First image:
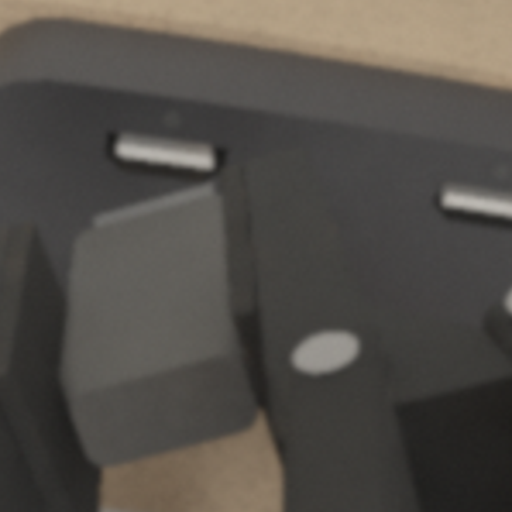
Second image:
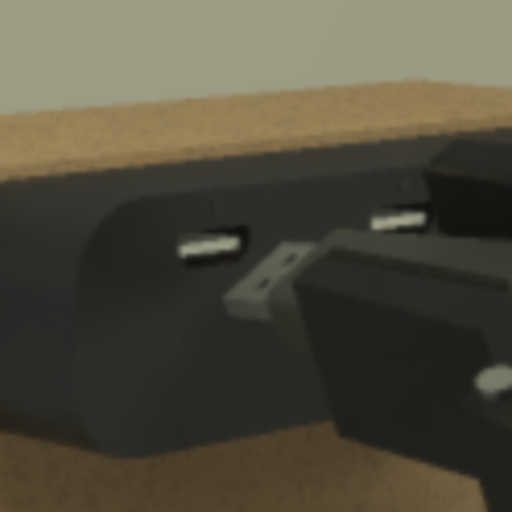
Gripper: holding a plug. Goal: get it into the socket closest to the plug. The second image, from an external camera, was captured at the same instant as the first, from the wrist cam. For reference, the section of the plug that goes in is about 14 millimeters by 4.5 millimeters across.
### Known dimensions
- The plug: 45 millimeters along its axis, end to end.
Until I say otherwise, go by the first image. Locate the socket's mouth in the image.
(165, 158)

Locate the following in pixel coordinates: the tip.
(159, 216)

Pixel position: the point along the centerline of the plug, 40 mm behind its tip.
(164, 386)

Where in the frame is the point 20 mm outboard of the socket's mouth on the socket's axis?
(165, 233)

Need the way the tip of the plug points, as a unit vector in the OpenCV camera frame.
[-0.02, -0.45, 0.89]

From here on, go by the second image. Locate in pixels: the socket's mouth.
(214, 247)

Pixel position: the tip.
(257, 284)

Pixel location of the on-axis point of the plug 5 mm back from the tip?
(286, 286)

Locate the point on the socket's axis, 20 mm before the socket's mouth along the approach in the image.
(331, 265)

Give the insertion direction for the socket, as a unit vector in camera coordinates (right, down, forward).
[-0.65, 0.00, 0.76]

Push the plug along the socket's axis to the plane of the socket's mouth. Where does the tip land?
(213, 277)

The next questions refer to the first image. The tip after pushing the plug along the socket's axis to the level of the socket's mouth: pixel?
(159, 188)

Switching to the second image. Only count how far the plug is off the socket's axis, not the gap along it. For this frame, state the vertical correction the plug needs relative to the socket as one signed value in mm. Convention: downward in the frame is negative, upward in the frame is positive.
+3.9 mm

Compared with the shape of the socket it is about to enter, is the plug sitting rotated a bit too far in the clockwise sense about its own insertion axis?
No

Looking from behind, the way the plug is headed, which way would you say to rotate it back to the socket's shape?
Clockwise.

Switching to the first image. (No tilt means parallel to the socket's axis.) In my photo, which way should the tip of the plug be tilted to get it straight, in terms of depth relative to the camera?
Toward the camera

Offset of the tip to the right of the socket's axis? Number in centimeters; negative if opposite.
-0.07
